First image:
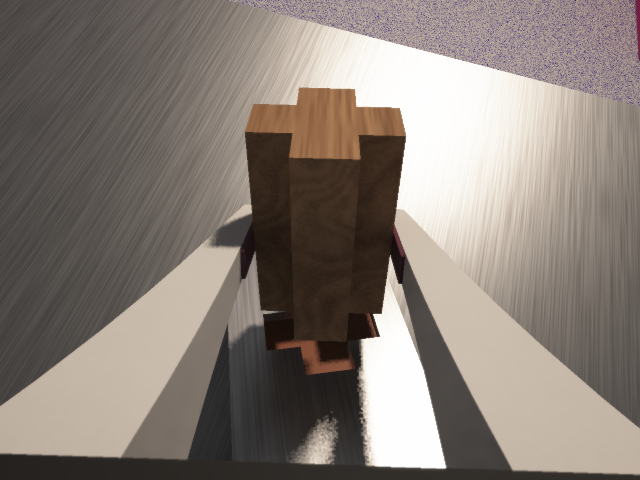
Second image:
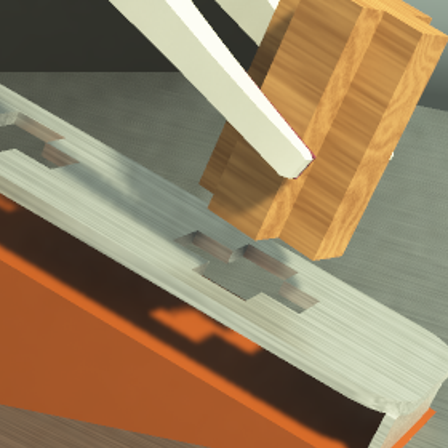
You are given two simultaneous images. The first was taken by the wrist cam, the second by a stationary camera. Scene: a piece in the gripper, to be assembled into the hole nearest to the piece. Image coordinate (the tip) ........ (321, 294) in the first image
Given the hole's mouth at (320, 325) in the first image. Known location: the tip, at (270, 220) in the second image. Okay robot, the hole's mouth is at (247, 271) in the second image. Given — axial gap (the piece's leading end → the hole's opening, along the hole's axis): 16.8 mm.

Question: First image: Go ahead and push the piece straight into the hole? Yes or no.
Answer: No. Twist the piece 11° anticlockwise, as seen from its tail end. Then guide it straight in.

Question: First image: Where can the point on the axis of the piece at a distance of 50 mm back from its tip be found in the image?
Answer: (324, 175)

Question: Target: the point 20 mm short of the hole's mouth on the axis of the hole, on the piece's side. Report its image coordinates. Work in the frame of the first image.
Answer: (321, 288)

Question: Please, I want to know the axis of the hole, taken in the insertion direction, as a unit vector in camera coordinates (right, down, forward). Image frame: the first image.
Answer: [-0.02, 0.77, 0.64]

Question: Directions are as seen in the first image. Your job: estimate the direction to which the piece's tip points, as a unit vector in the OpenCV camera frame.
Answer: [-0.02, 0.77, 0.64]

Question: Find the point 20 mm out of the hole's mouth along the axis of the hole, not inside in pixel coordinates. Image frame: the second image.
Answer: (275, 210)

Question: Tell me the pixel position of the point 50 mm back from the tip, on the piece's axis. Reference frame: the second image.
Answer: (345, 59)

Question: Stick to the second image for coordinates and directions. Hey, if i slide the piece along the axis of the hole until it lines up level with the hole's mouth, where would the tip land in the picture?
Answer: (247, 271)

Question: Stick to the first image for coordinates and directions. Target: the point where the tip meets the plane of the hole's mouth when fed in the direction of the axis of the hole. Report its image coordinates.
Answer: (320, 325)
